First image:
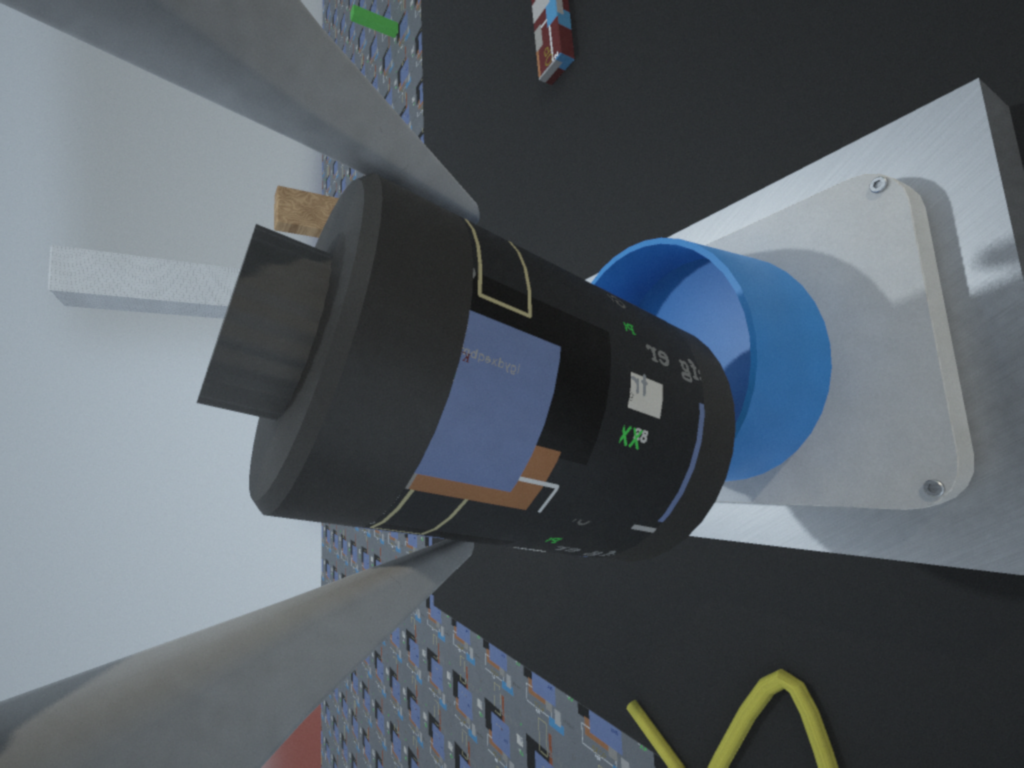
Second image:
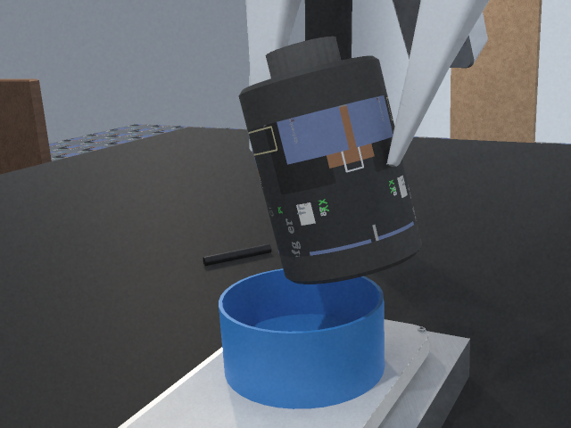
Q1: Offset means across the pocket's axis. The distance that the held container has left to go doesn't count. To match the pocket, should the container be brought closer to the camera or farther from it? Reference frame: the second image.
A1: Farther

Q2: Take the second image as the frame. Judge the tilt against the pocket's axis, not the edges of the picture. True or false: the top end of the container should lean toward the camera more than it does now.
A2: True

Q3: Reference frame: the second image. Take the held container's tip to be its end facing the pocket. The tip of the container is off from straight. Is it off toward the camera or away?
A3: toward

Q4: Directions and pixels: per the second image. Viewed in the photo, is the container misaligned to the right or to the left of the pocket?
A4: Right

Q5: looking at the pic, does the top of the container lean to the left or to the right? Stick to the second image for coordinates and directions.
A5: left
